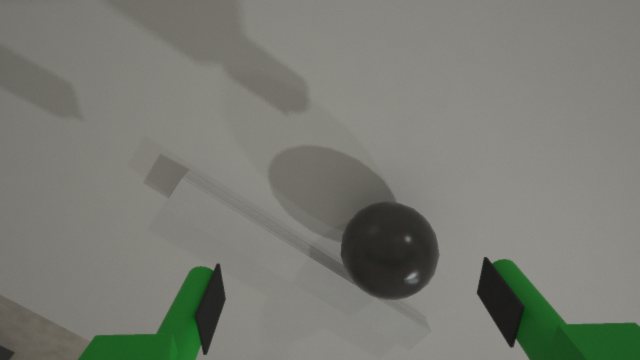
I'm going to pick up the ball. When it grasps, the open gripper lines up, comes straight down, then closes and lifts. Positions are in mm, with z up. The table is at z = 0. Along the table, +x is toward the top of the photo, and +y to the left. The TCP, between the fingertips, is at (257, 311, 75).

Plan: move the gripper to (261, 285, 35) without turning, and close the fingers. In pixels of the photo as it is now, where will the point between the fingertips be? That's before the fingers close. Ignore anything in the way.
(395, 220)

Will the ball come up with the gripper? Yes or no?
No

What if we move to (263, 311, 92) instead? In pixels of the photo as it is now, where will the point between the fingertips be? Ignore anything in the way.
(356, 298)

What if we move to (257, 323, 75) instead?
(321, 278)

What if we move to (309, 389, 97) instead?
(81, 183)

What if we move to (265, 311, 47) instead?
(346, 225)

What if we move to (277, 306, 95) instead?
(373, 271)

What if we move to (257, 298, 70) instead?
(381, 270)
